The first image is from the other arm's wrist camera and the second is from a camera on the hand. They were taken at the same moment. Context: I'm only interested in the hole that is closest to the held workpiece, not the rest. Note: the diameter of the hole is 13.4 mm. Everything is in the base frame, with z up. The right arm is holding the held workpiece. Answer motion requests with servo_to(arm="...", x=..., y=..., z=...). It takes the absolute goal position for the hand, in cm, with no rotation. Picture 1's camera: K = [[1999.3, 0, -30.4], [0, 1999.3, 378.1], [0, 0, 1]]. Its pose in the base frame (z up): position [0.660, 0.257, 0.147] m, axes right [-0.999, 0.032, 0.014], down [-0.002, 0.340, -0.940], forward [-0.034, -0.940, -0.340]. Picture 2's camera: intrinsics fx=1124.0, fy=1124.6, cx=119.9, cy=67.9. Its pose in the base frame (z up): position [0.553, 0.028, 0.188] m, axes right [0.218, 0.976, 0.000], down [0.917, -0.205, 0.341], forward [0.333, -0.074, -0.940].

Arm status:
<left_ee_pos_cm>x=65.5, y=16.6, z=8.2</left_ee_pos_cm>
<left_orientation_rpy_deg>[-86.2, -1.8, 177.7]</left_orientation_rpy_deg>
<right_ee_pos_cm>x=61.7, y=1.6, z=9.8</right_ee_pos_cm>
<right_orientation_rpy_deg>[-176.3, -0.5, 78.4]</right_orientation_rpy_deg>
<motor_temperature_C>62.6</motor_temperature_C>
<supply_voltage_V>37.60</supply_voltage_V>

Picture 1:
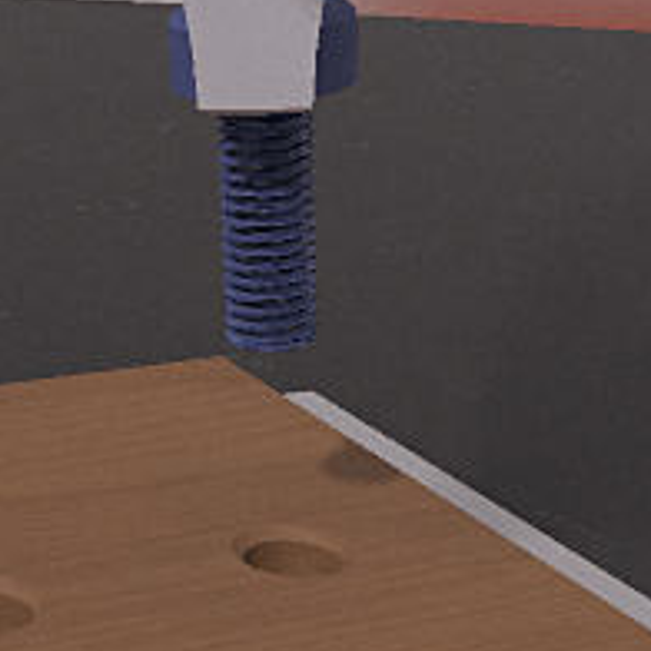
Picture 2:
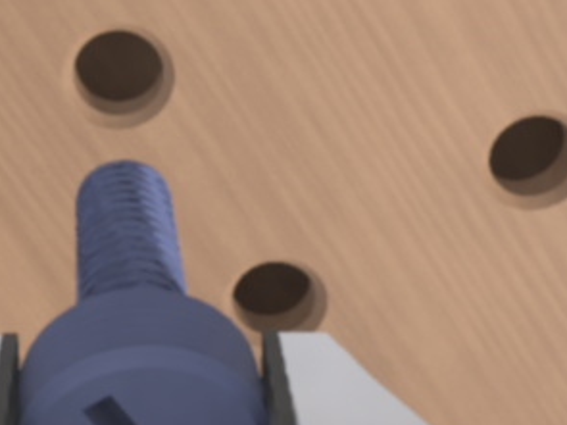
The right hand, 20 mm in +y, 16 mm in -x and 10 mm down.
servo_to(arm="right", x=60.1, y=3.6, z=8.8)
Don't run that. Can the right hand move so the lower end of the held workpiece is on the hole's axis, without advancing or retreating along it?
servo_to(arm="right", x=61.2, y=1.6, z=9.8)
